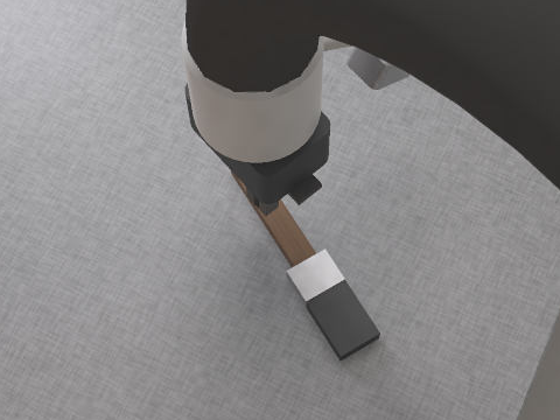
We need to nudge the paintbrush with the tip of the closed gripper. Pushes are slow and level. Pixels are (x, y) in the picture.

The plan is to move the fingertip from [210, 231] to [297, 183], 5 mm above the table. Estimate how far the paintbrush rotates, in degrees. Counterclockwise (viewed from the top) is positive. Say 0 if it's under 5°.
-27
